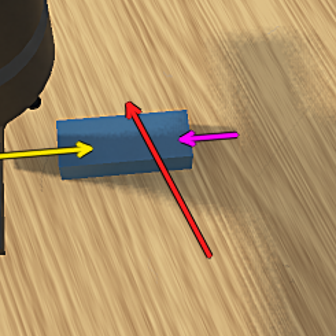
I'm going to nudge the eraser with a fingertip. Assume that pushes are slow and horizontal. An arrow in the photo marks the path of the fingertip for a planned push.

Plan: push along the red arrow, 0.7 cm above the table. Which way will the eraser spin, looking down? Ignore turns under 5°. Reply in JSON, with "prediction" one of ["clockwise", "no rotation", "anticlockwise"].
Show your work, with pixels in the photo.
The push goes from (209, 255) to (128, 104).
In the photo, it goes mostly up.
The center of mass is at (124, 144).
The push's line passes right of the center of mass.
Pushing up, right of the center of mass, turns it counterclockwise.
Answer: {"prediction": "anticlockwise"}
